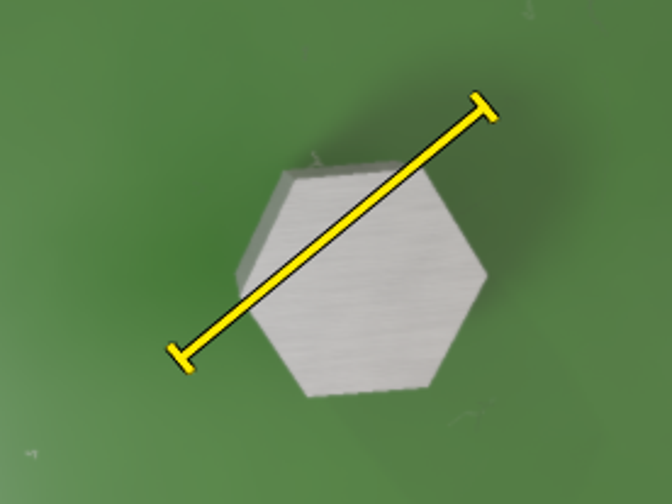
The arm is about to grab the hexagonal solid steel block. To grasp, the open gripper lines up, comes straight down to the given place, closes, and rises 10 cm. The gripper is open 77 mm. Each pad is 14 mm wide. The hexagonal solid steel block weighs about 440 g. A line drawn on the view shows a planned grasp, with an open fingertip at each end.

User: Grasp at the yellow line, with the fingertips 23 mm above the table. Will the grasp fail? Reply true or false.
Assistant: false
